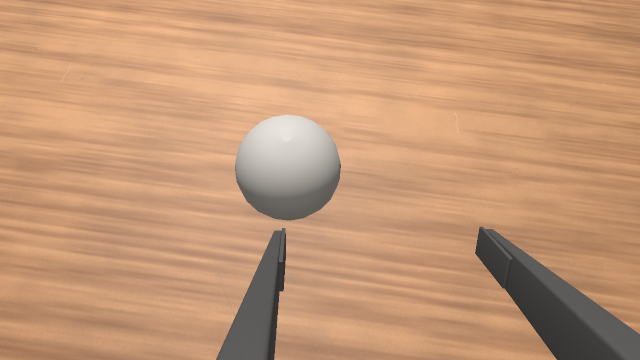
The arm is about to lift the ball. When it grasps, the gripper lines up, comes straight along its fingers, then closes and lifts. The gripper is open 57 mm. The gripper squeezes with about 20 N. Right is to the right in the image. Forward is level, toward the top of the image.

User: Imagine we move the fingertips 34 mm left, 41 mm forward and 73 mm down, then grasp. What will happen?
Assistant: A finger catches its edge, and pushes it aside.
